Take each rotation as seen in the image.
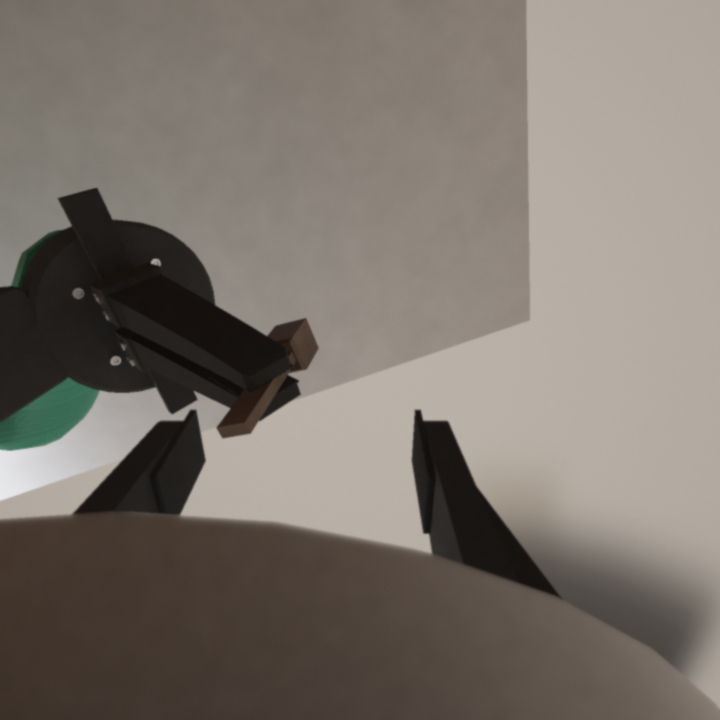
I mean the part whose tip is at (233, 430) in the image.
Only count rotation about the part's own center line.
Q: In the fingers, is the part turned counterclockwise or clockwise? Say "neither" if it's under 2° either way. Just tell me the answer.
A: counterclockwise
